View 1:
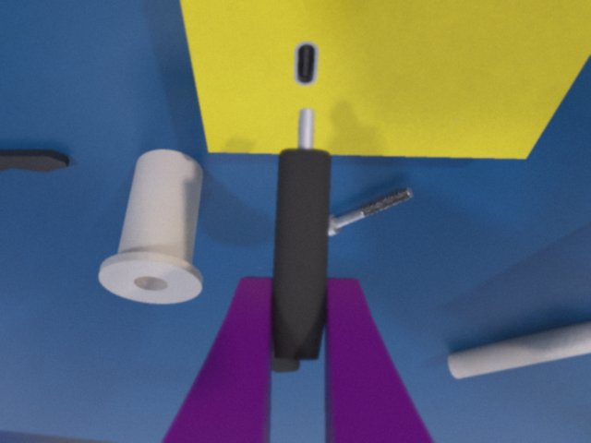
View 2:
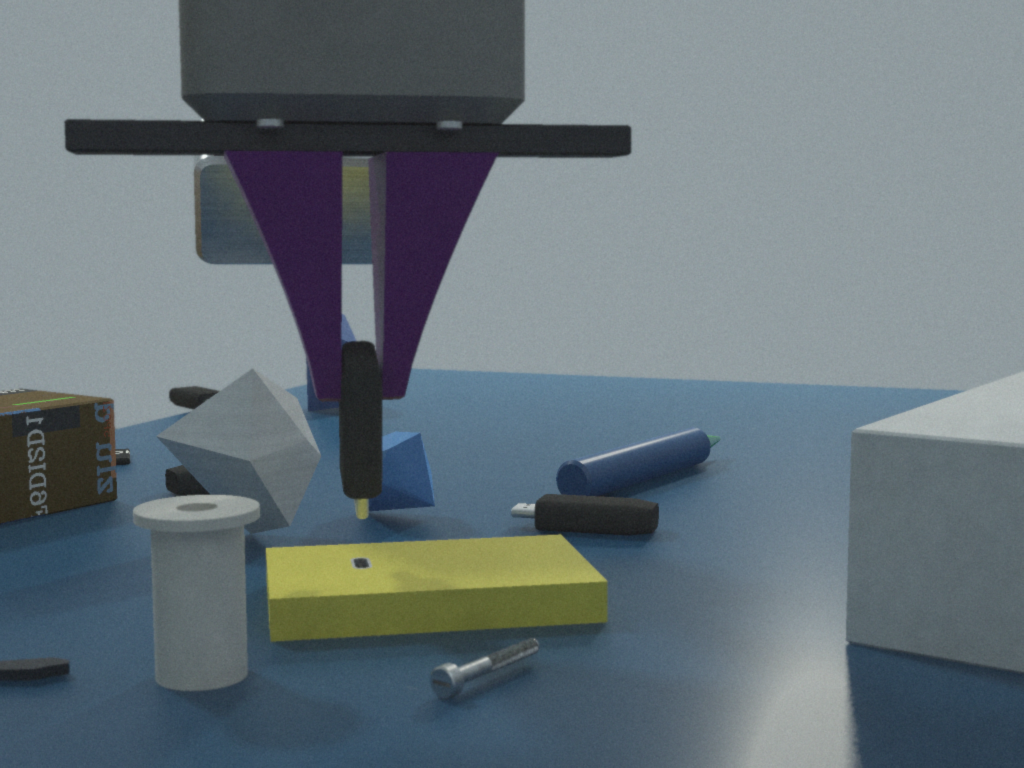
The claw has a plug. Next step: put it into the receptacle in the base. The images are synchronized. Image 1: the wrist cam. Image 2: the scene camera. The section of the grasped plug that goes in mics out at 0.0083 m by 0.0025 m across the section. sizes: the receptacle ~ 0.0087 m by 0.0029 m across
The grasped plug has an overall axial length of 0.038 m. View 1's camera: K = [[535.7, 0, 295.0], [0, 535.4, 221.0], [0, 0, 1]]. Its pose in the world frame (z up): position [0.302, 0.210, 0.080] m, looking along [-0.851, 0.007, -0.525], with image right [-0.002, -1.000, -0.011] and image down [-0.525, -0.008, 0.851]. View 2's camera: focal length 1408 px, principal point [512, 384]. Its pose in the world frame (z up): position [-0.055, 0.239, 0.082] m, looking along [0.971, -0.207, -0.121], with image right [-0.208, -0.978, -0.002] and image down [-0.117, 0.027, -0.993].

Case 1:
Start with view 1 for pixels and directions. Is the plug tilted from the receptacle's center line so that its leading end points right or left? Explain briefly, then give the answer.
Leading end at [306, 115]
30 mm back along its center line: [298, 304]
If it were straight, that would be at [306, 286]
The difference has a component of 8.5 px left
At about 7.01 px/mm, that's 8.5 / 7.01 = 1.2 mm
Its rear end leans asin(1.2 / 30) = 2° that way, so its leading end points right
So: Right
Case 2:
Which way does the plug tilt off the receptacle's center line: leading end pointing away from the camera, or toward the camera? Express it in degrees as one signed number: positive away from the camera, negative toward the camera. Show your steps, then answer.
If it were straight, the plug would be seen about 47° from end-on
It's seen about 72° from end-on
Its rear end leans 72 - 47 = 25° away from the camera, so its leading end points toward the camera
So: -25
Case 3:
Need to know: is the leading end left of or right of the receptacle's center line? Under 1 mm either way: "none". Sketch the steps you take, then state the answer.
Leading end at [306, 115], receptacle at [306, 64]
Gap along the axis ≈ 11.9 mm
Pushed straight in, it lands at [306, 64]
Its miss has a component of 0.7 px right
Scale that way ≈ 5.8 px/mm
Offset = 0.7 / 5.8 = 0.1 mm
So: none
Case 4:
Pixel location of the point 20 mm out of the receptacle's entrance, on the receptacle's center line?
[305, 155]
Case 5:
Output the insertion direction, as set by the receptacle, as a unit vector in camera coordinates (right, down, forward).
[0.01, -0.85, 0.53]
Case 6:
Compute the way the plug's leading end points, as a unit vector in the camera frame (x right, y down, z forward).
[0.04, -0.99, 0.12]
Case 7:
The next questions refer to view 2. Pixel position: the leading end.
[360, 508]
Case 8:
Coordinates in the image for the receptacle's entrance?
[361, 563]
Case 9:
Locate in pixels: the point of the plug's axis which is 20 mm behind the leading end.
[360, 429]
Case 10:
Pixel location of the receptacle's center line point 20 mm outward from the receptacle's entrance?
[359, 470]
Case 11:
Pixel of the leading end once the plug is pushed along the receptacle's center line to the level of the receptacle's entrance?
[361, 563]
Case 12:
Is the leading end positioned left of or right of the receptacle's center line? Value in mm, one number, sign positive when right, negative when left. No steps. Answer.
0.1
